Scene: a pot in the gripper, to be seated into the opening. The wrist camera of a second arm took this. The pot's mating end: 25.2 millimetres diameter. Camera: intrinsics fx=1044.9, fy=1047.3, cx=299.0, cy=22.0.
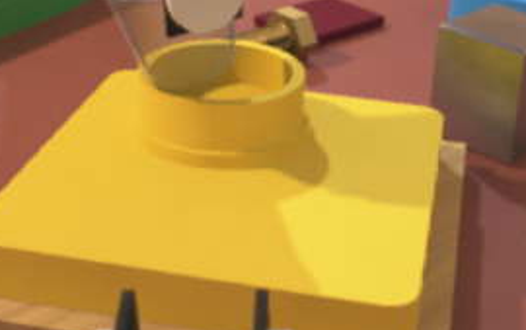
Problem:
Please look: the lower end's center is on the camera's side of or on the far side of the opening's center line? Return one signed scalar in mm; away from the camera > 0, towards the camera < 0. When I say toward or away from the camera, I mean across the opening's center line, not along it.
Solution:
-6.5
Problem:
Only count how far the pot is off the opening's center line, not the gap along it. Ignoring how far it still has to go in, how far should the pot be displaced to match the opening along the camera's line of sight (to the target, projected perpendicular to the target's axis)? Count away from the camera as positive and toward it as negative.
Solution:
+6.5 mm
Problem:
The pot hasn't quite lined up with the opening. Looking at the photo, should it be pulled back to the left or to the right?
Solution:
It should be pulled back to the right.
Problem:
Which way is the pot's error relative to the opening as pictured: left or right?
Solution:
Left
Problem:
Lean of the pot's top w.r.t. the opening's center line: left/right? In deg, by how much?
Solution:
left, 14 deg
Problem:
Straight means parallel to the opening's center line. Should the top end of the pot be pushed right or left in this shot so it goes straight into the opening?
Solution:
Right.
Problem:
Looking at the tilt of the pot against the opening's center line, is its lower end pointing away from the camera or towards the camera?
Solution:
away
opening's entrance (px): (221, 69)
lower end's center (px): (190, 59)
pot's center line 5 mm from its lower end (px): (186, 43)
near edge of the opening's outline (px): (222, 99)
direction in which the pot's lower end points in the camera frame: [0.18, 0.82, 0.55]
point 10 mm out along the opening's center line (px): (223, 35)
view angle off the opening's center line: 67 deg
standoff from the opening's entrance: 5.6 mm
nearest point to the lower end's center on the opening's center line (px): (222, 50)
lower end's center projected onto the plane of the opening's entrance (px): (190, 78)
